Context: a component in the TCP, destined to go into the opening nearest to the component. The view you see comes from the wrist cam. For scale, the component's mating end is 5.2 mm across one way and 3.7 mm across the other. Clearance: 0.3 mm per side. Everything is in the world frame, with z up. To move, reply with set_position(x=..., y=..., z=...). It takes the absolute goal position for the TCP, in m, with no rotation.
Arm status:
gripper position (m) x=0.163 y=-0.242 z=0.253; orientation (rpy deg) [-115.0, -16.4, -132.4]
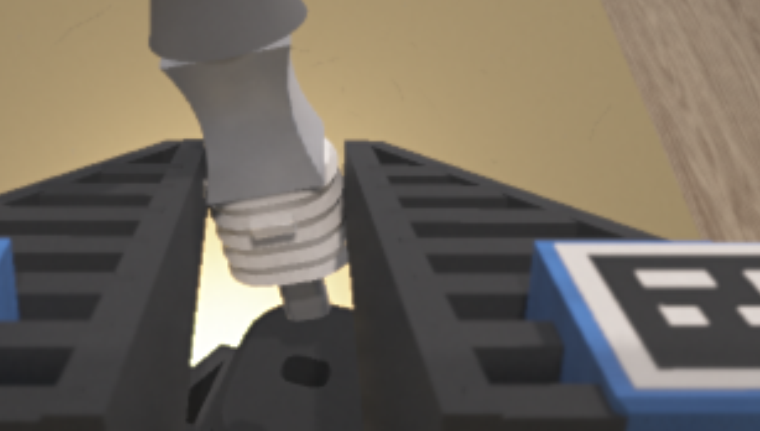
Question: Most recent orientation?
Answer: [-115.0, -16.4, -132.4]
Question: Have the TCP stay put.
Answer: set_position(x=0.163, y=-0.242, z=0.253)
